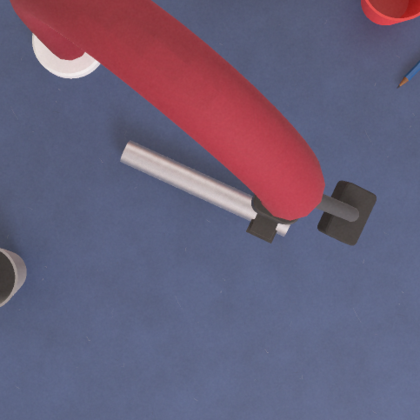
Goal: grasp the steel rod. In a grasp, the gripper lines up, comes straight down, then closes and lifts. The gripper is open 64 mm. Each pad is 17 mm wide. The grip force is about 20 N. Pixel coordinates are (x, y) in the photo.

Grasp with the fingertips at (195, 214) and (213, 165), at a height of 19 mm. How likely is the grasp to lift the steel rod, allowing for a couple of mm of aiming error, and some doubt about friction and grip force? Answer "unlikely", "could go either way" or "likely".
could go either way
